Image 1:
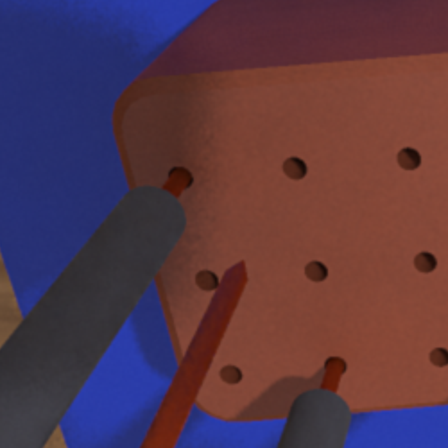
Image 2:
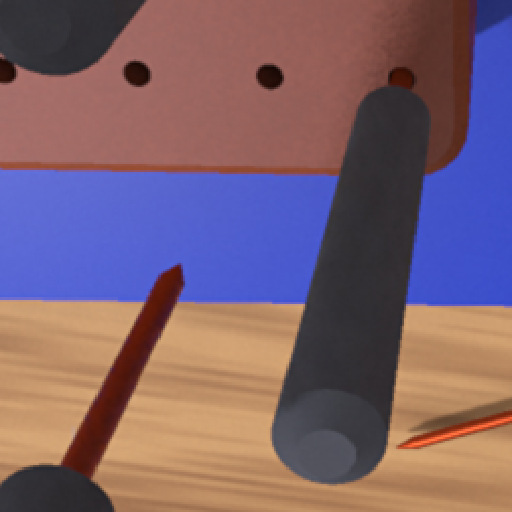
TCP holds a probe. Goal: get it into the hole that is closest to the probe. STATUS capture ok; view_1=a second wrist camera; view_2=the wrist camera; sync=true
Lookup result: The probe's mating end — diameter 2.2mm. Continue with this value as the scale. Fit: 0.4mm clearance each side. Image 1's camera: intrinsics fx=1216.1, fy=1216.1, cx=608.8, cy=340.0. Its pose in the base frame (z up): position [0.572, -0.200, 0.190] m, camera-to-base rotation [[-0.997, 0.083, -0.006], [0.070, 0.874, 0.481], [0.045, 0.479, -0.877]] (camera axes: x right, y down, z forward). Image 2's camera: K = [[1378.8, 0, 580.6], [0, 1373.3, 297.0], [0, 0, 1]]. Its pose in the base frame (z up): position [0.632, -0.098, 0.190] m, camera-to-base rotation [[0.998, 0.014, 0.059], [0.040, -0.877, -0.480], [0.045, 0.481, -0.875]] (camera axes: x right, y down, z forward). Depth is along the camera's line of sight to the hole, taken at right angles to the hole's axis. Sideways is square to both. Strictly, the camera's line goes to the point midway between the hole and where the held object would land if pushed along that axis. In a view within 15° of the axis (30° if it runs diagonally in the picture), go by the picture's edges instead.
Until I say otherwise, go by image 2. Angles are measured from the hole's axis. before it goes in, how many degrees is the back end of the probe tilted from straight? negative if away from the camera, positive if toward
+2°

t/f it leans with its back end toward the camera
true

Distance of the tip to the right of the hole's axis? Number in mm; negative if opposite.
-0.4

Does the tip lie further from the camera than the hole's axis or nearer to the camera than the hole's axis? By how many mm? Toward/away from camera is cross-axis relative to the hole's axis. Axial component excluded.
4.7 mm further

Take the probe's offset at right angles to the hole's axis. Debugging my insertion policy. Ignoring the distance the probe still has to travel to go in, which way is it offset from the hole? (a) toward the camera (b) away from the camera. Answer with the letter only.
b

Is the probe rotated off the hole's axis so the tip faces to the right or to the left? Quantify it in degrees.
1° right

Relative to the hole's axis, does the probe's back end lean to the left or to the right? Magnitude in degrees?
1° left
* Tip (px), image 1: (243,261)
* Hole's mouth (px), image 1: (294,168)
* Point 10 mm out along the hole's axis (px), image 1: (279,199)
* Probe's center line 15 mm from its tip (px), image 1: (205,342)
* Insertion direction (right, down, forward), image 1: [-0.05, -0.48, 0.88]
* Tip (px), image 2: (179,265)
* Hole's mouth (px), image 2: (270,76)
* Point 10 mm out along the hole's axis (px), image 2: (255,110)
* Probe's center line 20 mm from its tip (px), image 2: (120,383)
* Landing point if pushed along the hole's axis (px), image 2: (249,111)
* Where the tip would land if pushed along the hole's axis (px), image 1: (308,134)
